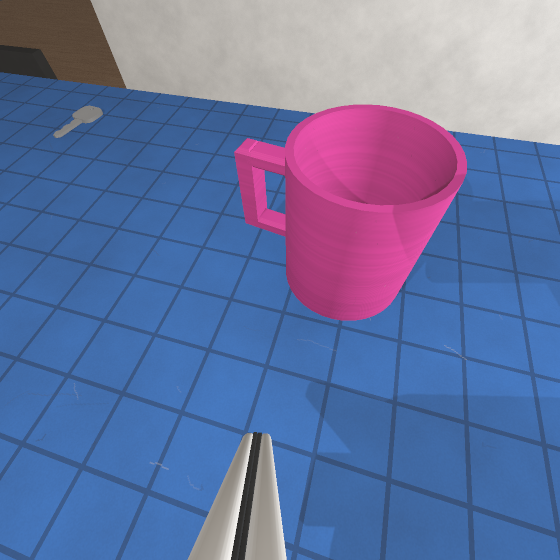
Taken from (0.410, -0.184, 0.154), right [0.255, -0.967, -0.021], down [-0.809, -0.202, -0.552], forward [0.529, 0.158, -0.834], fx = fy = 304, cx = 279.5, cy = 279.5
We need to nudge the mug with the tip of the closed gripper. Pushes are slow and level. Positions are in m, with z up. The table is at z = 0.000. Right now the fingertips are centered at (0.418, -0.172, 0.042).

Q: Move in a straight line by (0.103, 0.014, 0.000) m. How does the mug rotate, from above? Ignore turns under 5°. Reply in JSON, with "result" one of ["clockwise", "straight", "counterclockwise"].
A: {"result": "clockwise"}

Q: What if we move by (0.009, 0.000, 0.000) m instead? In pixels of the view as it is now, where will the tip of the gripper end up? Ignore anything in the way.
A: (265, 410)

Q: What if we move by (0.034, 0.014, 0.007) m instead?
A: (248, 328)
